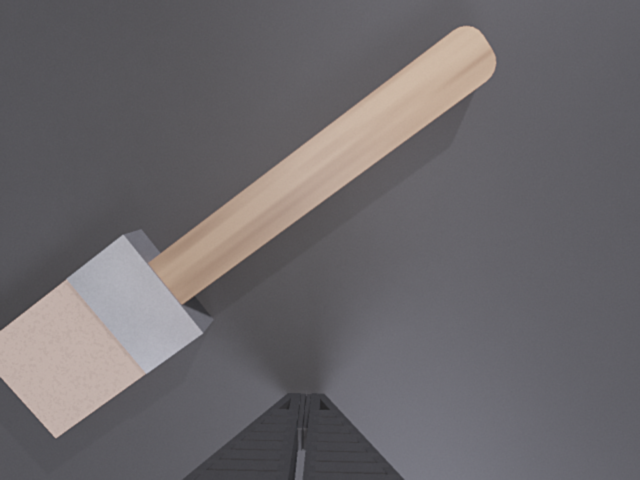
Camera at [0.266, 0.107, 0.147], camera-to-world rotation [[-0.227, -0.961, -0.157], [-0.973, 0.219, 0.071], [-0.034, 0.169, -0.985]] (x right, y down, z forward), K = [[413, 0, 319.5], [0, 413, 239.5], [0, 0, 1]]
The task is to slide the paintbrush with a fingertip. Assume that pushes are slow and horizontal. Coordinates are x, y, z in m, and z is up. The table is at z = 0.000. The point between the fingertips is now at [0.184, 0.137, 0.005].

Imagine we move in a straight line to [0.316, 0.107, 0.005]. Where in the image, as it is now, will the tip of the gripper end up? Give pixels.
[299, 14]

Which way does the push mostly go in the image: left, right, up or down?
up

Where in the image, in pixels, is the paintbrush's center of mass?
[190, 265]

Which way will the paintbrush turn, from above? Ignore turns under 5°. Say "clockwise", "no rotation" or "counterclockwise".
counterclockwise

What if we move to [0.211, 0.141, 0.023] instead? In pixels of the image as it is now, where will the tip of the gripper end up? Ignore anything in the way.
[270, 364]

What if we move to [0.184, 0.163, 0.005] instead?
[239, 416]

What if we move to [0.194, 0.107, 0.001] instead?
[377, 358]

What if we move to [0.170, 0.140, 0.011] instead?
[304, 450]
